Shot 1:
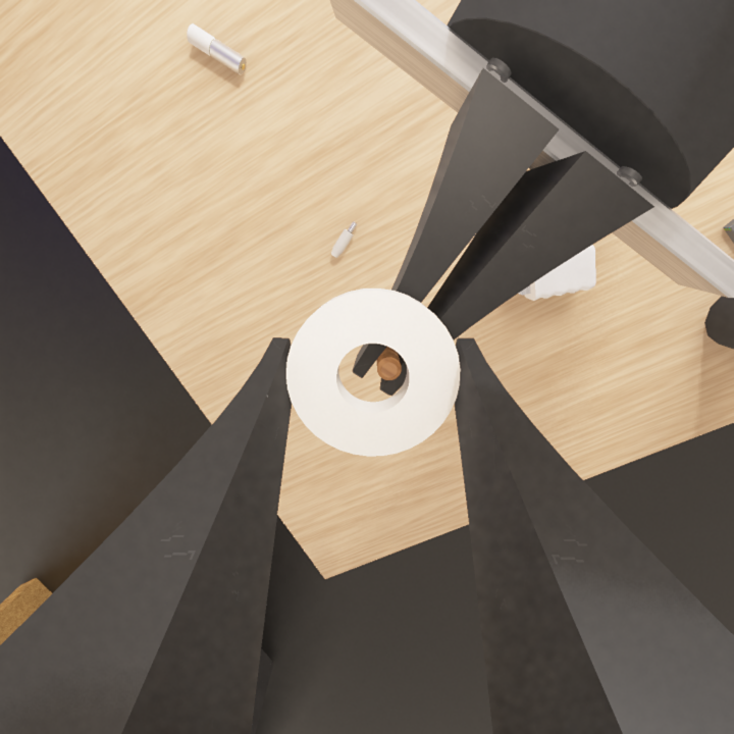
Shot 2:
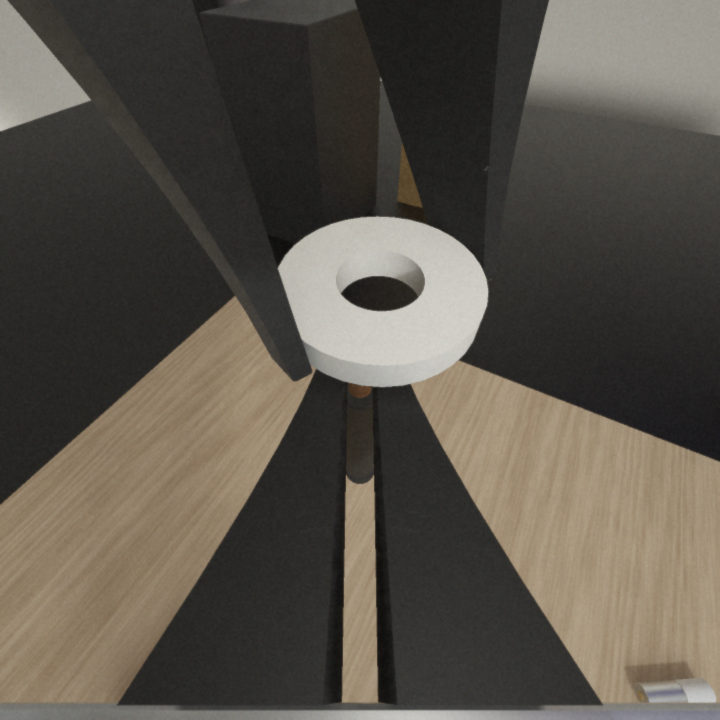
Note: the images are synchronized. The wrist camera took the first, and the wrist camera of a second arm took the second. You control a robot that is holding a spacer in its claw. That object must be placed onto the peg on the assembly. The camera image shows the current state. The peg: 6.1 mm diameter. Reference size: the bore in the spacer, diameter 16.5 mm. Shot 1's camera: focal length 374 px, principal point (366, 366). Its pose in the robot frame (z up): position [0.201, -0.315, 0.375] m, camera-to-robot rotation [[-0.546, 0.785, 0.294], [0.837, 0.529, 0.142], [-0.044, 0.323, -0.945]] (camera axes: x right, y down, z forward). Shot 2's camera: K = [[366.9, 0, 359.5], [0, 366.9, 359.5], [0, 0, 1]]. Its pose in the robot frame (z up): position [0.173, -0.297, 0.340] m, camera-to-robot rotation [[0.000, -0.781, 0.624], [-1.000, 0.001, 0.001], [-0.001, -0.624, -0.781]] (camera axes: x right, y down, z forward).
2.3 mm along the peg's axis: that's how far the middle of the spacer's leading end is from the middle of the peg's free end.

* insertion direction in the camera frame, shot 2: [0.00, 0.58, 0.81]
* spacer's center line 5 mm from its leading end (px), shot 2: (380, 285)
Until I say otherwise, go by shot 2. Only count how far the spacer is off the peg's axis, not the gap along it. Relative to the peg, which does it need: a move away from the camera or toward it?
toward
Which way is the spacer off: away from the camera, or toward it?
away
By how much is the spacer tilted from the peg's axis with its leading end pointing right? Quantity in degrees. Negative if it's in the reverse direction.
0
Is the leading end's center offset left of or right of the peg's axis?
right
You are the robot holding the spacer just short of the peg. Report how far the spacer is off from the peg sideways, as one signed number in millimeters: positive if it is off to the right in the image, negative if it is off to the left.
+4 mm
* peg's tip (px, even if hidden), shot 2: (360, 318)
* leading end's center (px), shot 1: (372, 370)
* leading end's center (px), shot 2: (378, 303)
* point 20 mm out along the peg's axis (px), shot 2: (360, 232)
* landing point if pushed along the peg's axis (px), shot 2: (378, 311)
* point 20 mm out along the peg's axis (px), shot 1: (393, 399)
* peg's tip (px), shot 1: (389, 370)
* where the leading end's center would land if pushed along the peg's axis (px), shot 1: (372, 367)
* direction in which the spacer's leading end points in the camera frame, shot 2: [0.00, 0.58, 0.81]
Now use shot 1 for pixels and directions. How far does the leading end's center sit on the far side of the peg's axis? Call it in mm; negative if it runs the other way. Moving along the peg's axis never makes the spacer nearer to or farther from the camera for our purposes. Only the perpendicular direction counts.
-1
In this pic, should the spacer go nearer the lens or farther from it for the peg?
Farther
